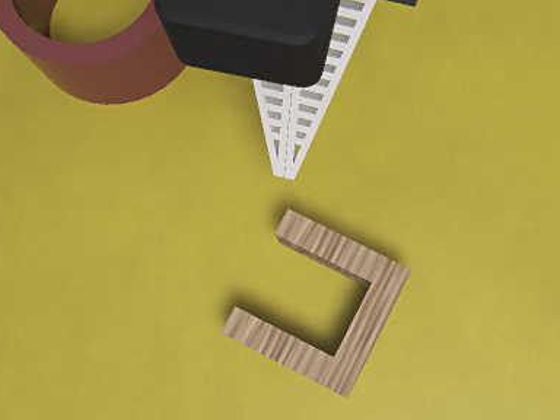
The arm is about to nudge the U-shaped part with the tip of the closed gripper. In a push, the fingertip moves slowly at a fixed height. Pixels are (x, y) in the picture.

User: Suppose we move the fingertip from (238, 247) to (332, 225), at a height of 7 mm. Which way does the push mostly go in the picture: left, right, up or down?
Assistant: right

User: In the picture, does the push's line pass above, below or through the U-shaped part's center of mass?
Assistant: Above it

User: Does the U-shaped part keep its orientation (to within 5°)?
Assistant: No
